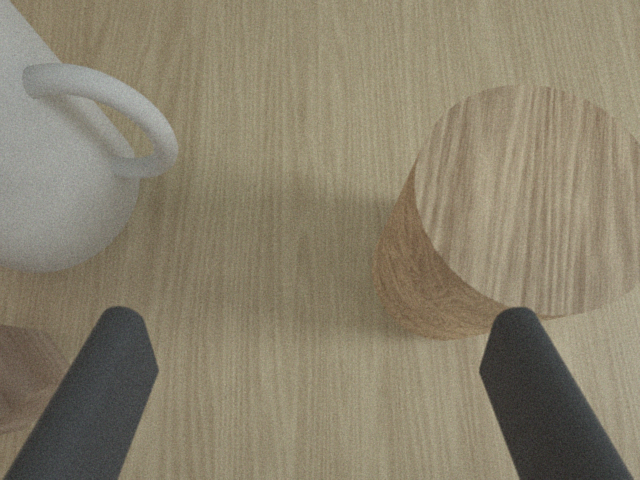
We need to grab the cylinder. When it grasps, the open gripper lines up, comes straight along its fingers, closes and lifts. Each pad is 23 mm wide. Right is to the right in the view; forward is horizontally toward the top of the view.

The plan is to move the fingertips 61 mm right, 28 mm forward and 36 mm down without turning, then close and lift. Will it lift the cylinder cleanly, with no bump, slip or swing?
Yes
